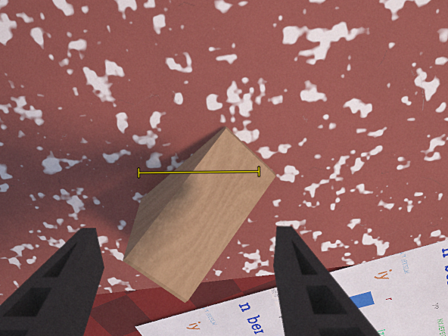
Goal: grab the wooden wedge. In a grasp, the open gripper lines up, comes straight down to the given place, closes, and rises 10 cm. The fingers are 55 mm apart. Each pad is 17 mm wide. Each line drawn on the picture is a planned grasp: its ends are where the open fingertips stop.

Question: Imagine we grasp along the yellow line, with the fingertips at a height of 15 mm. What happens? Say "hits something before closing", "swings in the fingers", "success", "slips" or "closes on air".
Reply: slips
